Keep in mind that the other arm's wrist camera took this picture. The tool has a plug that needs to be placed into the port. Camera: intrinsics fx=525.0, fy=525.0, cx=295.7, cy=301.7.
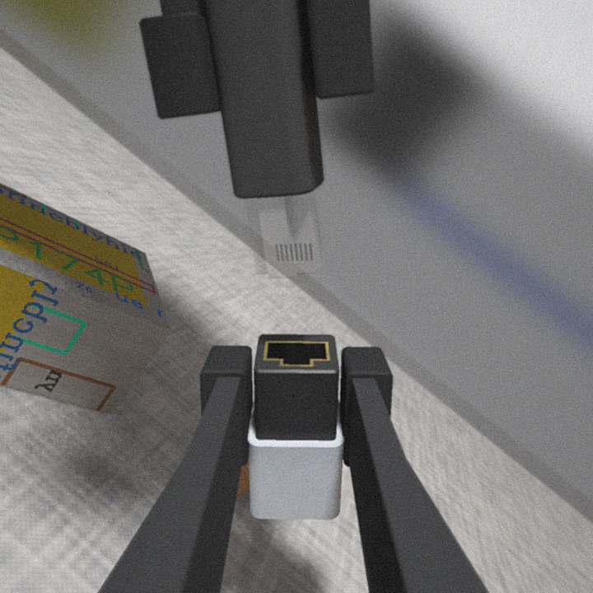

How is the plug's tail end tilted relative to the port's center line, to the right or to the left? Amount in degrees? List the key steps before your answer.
Tip at [290, 268]
30 mm back along its center line: [269, 102]
If it were straight, that would be at [290, 101]
The difference has a component of 21.7 px to the left
At about 5.86 px/mm, that's 21.7 / 5.86 = 3.7 mm
Its tail end leans asin(3.7 / 30) = 7° that way, so its tip points to the right
Answer: 7 degrees left
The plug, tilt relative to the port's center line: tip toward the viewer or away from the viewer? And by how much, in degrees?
2 degrees toward
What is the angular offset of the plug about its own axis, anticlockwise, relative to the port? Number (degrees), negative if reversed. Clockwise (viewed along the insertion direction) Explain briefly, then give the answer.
Across its tip, its midline runs from [262, 269] to [319, 268]
Matched to the port, that would run from [260, 271] to [320, 265]
So it's rolled about 17° clockwise
Answer: -17
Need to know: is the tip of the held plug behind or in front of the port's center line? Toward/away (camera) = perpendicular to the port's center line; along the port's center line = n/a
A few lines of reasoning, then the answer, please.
Tip at [290, 268], port at [296, 350]
Gap along the axis ≈ 16.8 mm
Pushed straight in, it lands at [289, 345]
Its miss has a component of 4.9 px away from the viewer
Scale that way ≈ 2.33 px/mm
Offset = 4.9 / 2.33 = 2.1 mm
Answer: Behind
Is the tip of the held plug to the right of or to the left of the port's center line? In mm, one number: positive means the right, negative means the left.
-1.4
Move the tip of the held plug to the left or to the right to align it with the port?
Right
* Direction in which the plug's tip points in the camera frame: [0.12, 0.92, 0.36]
